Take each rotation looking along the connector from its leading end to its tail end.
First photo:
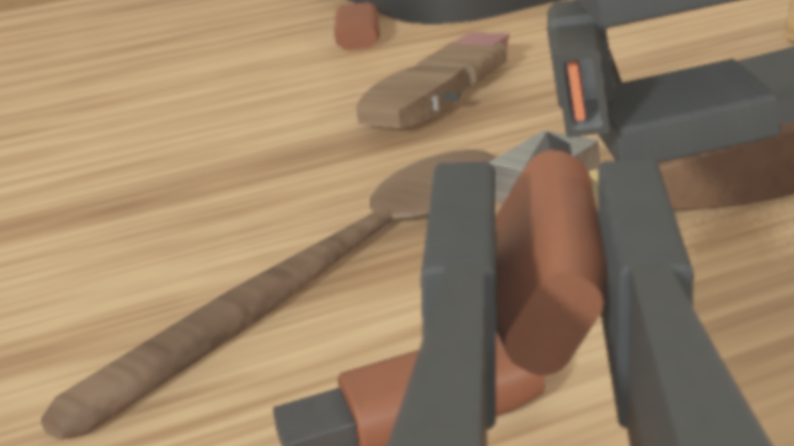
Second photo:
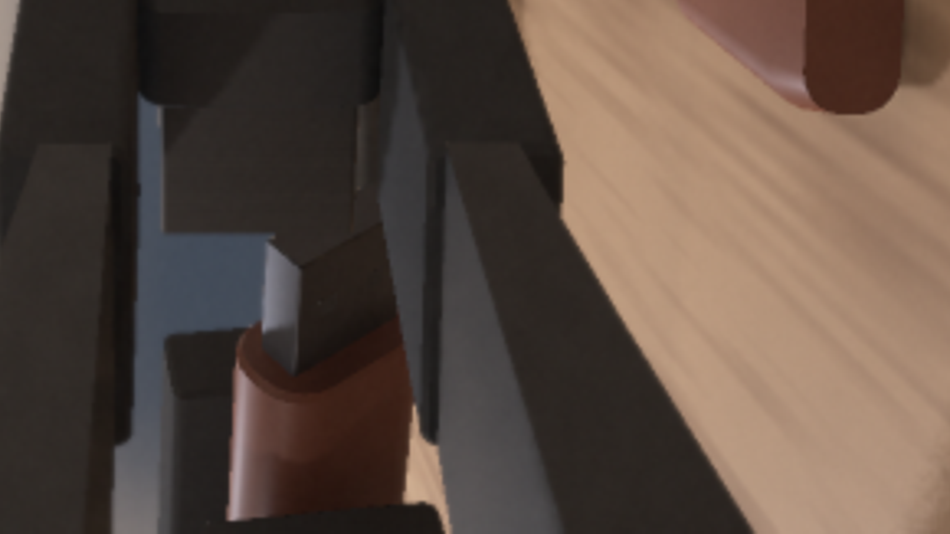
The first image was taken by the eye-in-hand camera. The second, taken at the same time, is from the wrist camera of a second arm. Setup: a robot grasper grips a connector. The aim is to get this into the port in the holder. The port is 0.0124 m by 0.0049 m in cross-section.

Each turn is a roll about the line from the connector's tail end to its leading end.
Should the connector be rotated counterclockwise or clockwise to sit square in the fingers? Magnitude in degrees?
clockwise, 30°
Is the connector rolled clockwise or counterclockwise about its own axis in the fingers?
counterclockwise
